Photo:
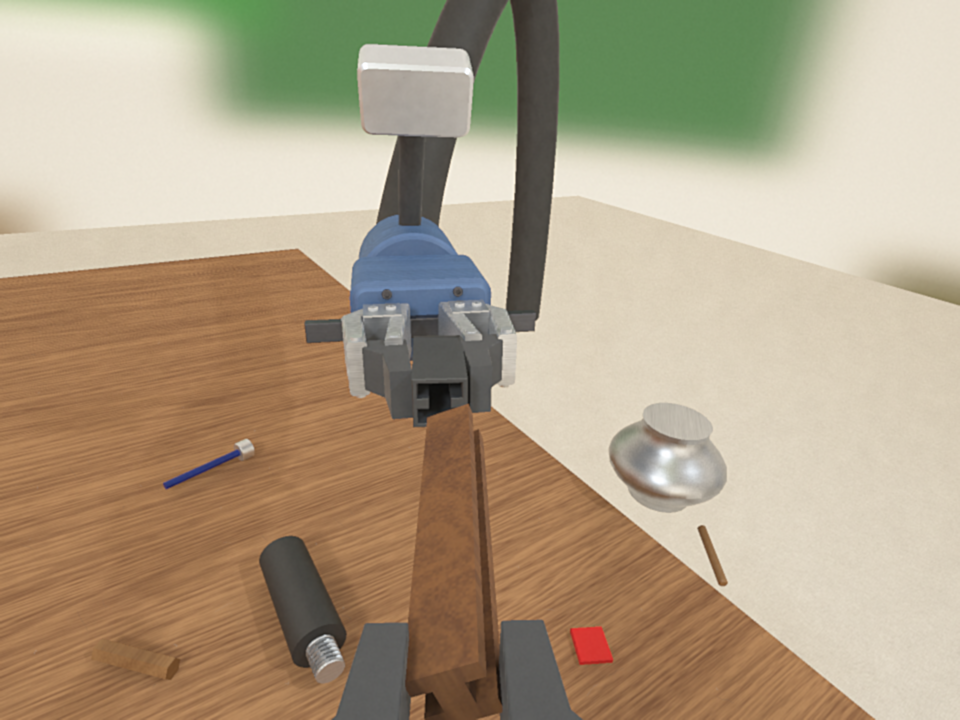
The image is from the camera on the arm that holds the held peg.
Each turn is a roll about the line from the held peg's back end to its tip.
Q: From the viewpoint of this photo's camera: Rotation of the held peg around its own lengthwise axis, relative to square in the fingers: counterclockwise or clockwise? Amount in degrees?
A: 21 degrees counterclockwise
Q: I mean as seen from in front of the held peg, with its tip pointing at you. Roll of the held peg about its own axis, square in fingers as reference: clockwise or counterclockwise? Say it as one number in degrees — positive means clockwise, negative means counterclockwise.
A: 21
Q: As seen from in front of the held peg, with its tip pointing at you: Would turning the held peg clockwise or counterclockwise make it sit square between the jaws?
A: counterclockwise
